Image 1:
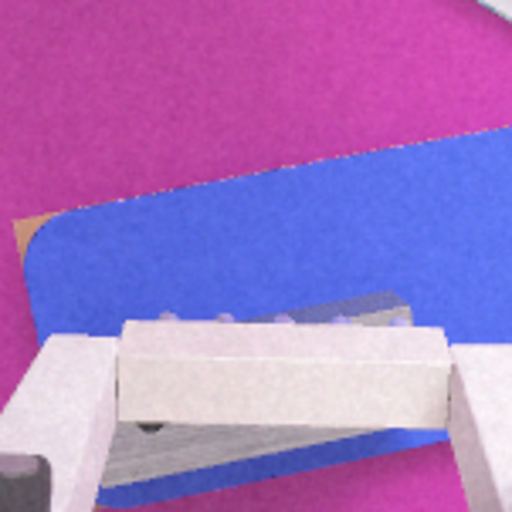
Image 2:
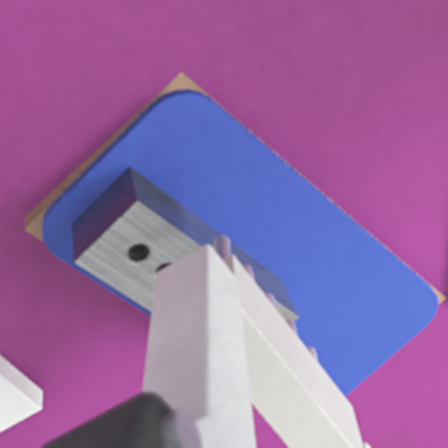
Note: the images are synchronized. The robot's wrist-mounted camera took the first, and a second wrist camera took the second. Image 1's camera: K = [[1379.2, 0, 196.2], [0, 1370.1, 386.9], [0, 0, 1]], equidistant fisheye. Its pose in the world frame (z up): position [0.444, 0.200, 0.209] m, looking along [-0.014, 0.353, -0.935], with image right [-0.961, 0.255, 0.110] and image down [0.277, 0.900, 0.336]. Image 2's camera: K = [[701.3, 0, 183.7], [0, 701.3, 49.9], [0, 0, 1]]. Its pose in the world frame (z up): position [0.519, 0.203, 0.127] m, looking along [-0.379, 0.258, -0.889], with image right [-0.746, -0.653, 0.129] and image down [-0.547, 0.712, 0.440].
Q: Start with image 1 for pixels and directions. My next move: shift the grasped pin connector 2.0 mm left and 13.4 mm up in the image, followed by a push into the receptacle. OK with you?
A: No. That move goes the wrong way. Swing the grasped pin connector's rear end 8.5° right and 7.7° up in the image, pivoting on its leading end. Twist it 10.7° counterclockwise, as seen from its rear end. Move the grasped pin connector 2.0 mm left and 13.4 mm down in the image. Then guide it straight in.
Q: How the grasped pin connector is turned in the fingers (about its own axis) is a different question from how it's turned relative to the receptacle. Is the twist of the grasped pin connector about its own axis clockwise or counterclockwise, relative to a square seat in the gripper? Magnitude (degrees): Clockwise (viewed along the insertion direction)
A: 0.0°
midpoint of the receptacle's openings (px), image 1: [256, 397]
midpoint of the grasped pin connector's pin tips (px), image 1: [282, 324]
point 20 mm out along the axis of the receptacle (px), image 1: [276, 435]
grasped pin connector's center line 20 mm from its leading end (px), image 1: [283, 378]
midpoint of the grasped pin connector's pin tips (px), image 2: [266, 299]
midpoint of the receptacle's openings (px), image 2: [193, 291]
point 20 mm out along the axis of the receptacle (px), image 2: [215, 366]
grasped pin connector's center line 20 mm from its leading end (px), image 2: [279, 378]
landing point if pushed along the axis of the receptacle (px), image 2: [250, 261]
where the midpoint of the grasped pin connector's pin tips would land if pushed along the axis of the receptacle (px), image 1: [270, 309]
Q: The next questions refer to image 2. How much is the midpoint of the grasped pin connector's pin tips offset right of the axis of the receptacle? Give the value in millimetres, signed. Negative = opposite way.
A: +13.4
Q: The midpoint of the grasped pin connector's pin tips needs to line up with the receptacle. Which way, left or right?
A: left
